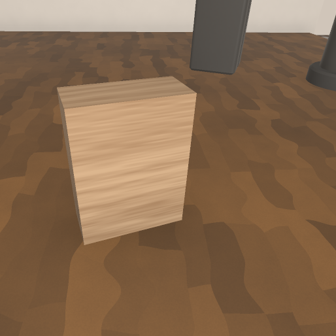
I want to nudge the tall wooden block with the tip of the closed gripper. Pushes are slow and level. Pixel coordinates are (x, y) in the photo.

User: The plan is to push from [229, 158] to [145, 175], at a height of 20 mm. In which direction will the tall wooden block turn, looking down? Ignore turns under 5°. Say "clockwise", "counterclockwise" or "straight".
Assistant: counterclockwise

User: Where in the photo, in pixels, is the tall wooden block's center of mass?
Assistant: [127, 162]

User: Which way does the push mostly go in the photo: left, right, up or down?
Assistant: left
